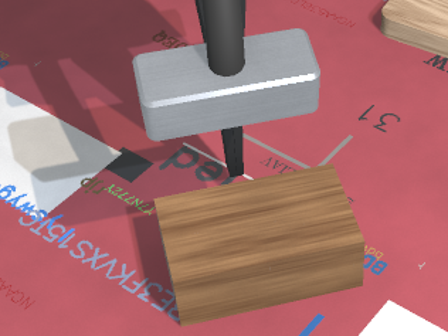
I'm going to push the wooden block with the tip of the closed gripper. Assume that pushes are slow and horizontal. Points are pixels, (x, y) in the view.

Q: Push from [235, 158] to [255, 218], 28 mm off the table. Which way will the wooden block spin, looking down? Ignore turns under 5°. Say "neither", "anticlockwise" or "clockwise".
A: neither
